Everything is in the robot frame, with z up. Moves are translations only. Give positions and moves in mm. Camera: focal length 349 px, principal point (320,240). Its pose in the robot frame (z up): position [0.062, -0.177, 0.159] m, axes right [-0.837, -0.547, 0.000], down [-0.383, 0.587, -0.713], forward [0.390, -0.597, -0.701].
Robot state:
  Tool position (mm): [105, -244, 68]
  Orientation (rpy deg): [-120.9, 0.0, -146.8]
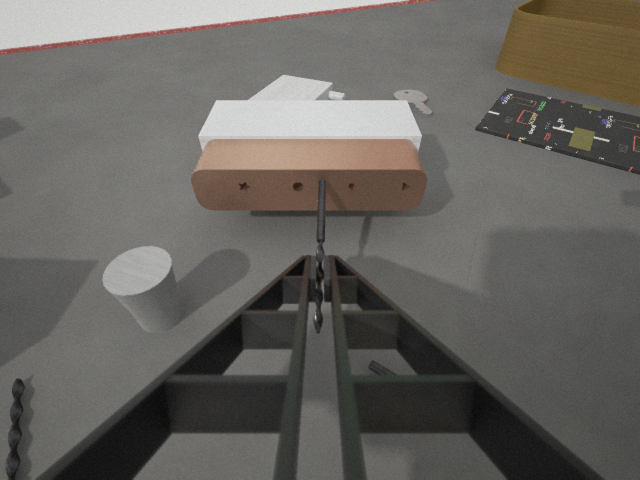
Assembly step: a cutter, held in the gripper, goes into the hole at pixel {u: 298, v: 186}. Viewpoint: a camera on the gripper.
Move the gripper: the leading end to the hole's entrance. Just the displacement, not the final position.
[9, 4, -3]
